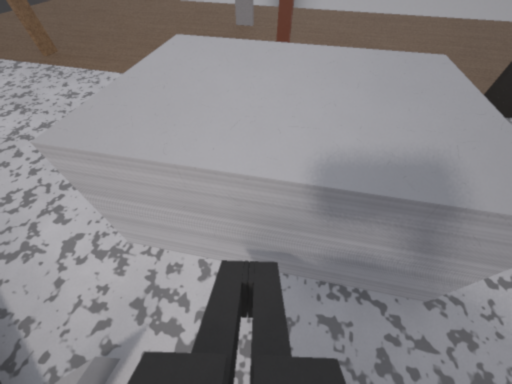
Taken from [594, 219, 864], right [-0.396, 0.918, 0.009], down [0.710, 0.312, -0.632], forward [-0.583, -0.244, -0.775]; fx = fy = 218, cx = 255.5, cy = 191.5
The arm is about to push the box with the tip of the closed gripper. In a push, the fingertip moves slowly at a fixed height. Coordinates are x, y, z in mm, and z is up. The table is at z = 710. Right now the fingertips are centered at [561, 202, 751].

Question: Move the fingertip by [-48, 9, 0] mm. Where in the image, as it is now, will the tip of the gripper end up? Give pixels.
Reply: [294, 210]

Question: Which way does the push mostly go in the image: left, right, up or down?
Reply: up

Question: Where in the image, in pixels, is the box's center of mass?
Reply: [284, 150]

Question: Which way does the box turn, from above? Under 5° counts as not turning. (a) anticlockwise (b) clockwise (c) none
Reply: a
